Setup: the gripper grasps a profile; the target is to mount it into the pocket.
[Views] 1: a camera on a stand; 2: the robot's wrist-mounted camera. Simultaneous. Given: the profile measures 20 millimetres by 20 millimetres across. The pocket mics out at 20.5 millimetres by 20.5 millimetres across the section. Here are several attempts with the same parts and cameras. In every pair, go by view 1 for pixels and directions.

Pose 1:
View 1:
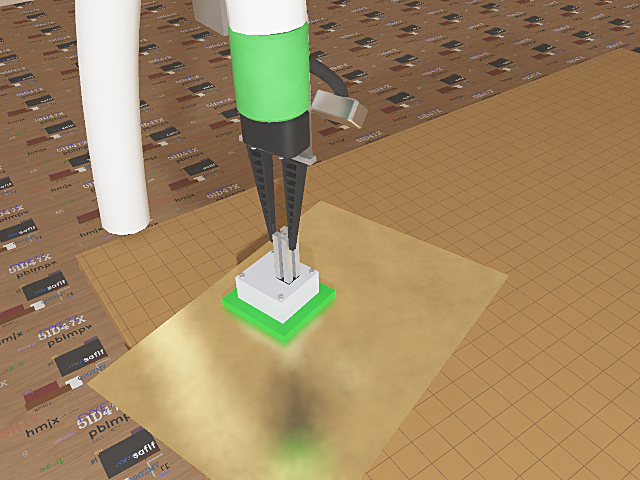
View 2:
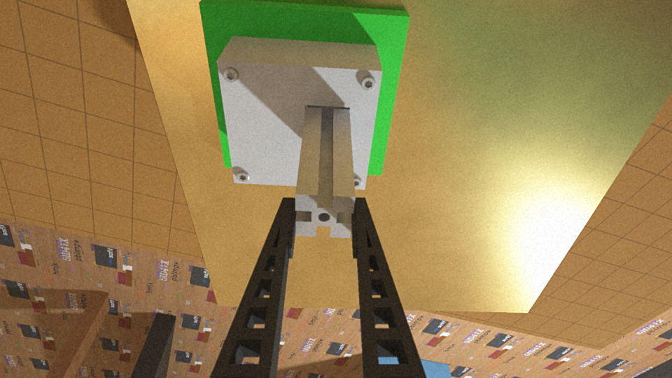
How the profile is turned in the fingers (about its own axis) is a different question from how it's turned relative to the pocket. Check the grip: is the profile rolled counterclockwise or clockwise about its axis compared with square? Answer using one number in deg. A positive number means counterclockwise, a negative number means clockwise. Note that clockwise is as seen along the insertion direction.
-3
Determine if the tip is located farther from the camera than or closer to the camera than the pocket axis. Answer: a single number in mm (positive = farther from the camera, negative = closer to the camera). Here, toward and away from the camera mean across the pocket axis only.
0.0
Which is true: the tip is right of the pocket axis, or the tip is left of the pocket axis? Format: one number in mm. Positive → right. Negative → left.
0.0
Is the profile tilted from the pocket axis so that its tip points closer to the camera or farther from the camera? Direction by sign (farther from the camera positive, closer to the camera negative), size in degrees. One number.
0

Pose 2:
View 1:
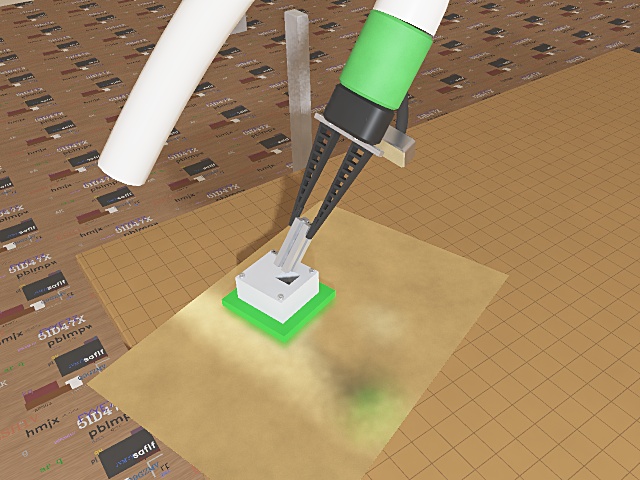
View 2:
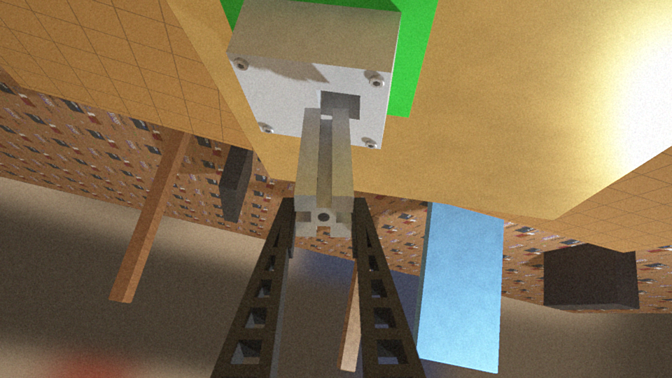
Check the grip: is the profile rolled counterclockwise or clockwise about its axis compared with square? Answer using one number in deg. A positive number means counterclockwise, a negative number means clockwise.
-2
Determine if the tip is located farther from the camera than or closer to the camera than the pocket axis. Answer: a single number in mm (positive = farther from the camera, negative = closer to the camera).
2.0
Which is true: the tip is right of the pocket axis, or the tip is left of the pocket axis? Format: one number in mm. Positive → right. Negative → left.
-3.3
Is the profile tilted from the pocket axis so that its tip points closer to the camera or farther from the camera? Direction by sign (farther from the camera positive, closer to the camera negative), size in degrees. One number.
-15

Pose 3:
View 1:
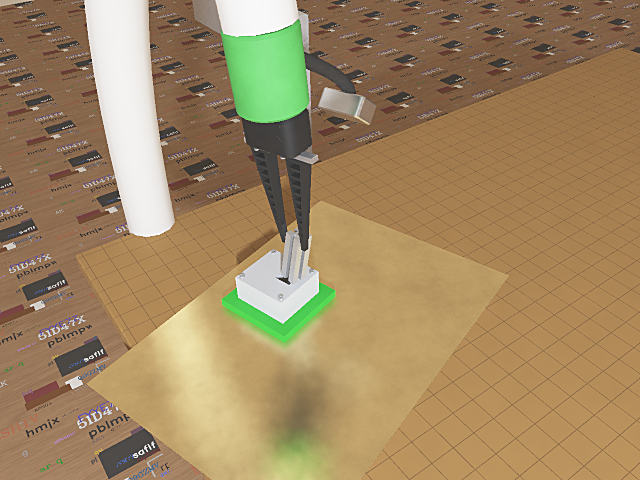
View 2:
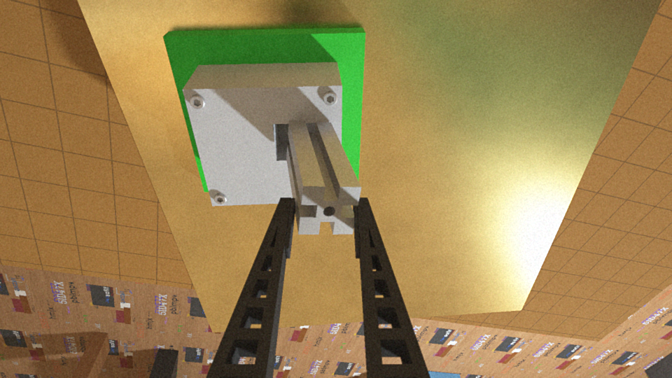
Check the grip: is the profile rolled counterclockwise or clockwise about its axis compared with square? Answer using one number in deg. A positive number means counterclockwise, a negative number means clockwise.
-7
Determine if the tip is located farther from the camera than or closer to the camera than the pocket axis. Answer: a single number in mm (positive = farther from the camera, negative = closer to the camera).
-2.8
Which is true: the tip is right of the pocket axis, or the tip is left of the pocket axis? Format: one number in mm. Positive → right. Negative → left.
6.1

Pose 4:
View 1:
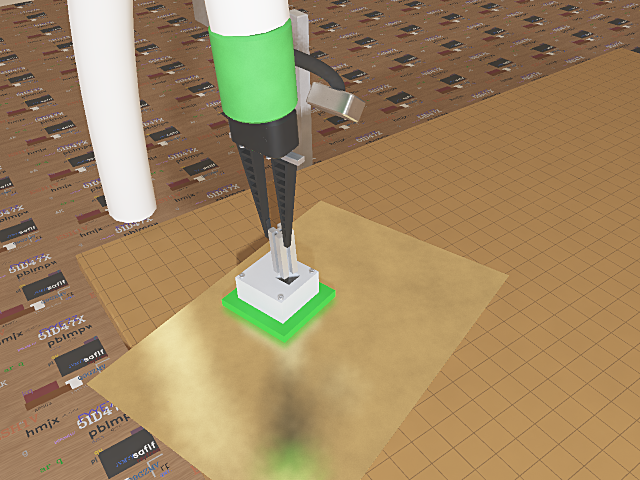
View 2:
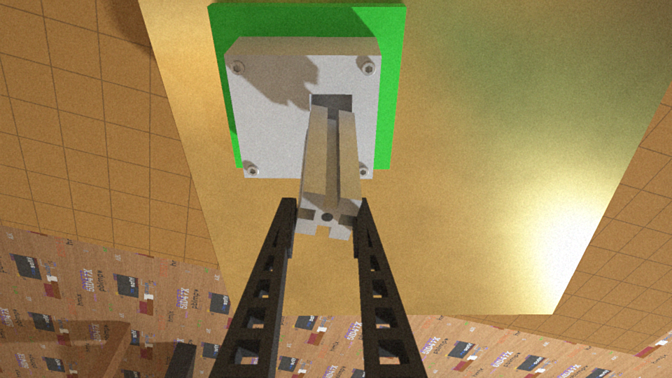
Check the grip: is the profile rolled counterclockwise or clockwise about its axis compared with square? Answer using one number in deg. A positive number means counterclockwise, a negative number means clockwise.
-12
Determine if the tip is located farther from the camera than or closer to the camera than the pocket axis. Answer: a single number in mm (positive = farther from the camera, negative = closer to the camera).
-1.0
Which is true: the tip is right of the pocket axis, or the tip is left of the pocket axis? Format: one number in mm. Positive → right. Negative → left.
-2.1
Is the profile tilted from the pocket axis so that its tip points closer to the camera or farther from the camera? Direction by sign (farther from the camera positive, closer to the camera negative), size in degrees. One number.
4

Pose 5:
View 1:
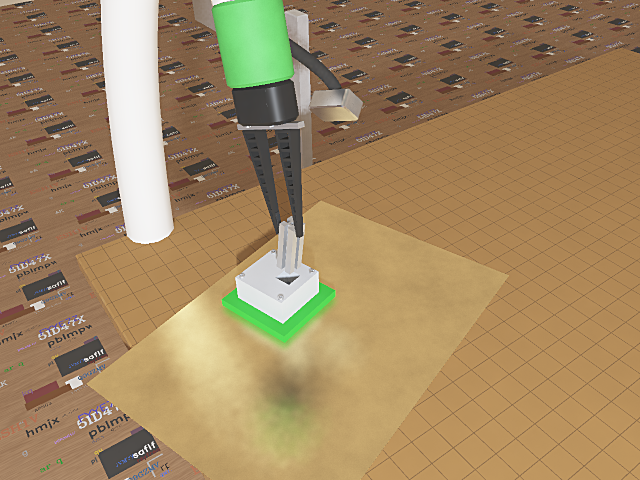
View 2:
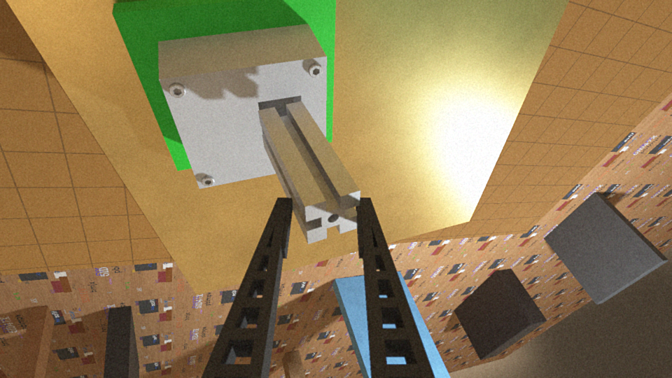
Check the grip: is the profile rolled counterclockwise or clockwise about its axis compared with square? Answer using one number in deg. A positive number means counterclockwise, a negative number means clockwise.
0
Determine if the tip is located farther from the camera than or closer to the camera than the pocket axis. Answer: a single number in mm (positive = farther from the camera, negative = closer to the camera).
4.3
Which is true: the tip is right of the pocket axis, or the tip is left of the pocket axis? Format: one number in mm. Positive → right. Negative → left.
1.7
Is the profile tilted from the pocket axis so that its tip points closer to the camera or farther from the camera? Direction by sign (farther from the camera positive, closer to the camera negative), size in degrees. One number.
1

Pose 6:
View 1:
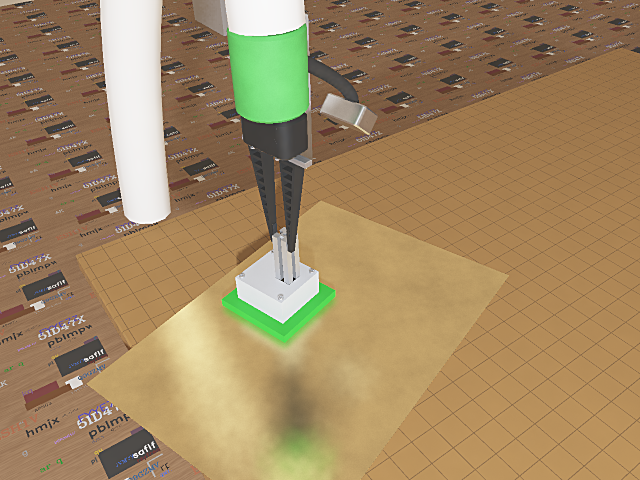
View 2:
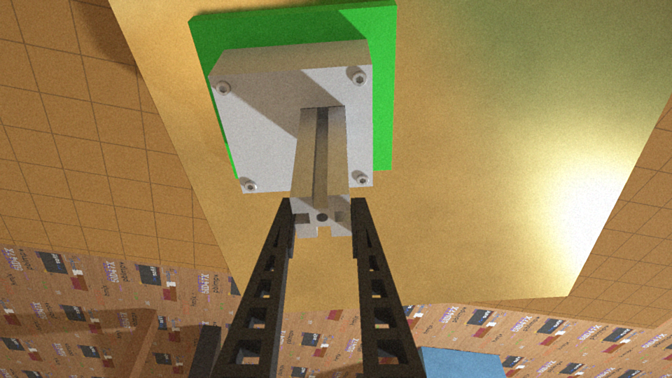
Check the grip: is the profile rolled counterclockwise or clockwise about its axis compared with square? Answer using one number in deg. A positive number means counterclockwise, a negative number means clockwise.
4
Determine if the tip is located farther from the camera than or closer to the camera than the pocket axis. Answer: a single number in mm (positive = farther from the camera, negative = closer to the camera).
-0.1
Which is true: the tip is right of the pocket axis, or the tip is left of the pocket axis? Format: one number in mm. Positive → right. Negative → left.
0.1
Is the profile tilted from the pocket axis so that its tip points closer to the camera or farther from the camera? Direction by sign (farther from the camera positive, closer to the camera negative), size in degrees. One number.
0
